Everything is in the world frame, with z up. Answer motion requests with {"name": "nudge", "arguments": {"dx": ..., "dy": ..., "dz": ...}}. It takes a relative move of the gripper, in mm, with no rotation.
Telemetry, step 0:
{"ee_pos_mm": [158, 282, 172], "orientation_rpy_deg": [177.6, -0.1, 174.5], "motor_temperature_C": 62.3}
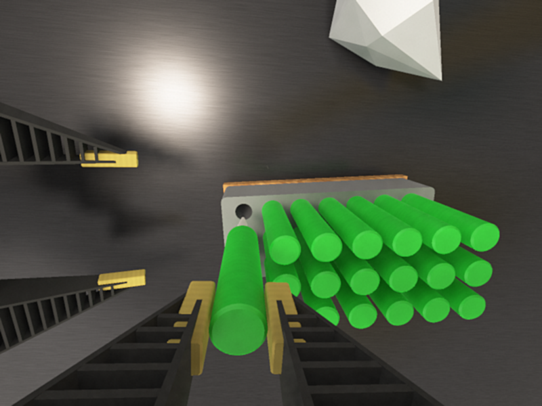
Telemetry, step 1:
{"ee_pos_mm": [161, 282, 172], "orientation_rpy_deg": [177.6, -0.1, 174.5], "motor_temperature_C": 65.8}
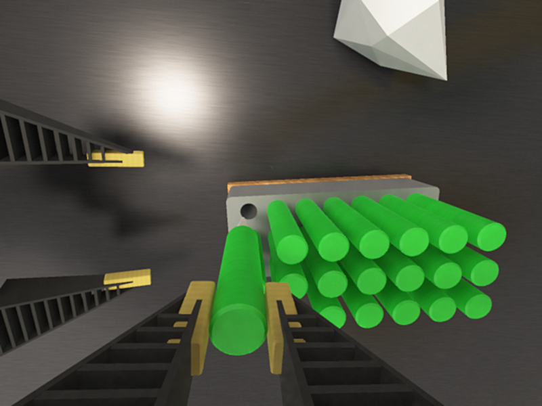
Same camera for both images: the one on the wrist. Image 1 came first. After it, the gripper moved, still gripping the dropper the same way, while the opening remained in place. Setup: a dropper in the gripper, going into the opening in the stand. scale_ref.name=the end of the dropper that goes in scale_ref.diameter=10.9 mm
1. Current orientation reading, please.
[177.6, -0.1, 174.5]

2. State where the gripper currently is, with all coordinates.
[161, 282, 172]
